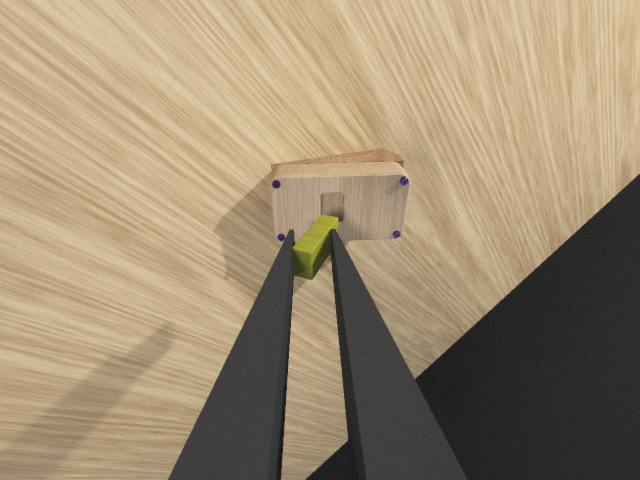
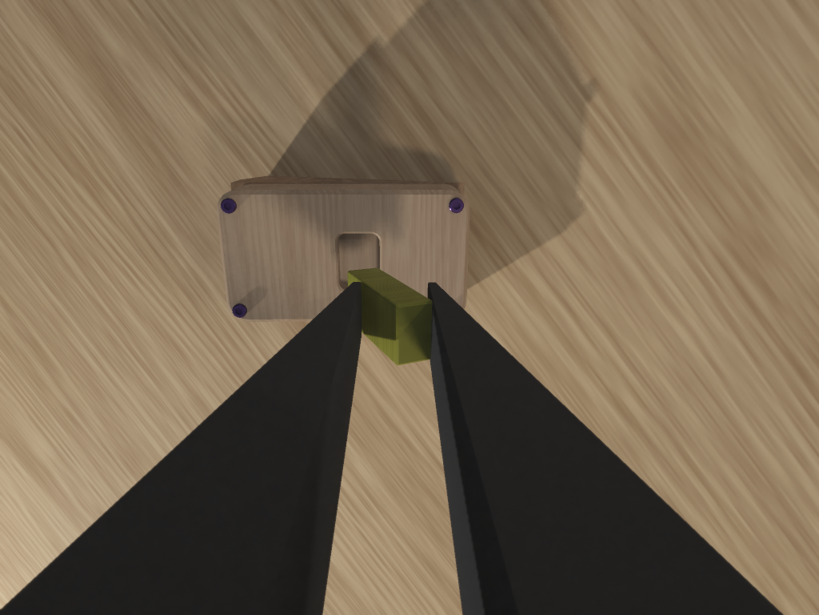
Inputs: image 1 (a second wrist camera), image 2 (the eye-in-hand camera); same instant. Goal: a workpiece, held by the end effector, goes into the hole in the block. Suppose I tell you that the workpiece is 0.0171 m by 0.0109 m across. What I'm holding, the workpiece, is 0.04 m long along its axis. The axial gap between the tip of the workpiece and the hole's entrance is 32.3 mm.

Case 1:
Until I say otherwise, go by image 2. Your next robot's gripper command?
Swing the workpiece's tail end 24° left, pivoting on its tip. Shift the workpiece 3.4 mm left and 2.6 mm up in the image. Then slide it straight in.
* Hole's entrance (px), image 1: (332, 208)
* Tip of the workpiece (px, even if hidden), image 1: (329, 228)
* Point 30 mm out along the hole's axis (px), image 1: (335, 229)
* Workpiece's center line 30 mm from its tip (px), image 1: (309, 254)
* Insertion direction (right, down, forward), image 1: [-0.01, -0.52, 0.85]
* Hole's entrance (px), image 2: (358, 262)
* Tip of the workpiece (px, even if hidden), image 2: (363, 293)
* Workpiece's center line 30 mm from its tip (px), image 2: (400, 322)
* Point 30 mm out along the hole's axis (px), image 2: (353, 284)
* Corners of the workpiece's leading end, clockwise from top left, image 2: (348, 271), (376, 269), (376, 314), (349, 318)
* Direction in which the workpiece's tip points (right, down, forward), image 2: [-0.43, -0.29, 0.86]
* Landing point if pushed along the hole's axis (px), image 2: (367, 269)
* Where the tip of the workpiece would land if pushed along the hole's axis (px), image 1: (327, 205)
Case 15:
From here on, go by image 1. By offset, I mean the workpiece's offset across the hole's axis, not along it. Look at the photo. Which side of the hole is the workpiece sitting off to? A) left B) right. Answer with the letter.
A
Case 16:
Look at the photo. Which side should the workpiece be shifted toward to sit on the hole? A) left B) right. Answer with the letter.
B
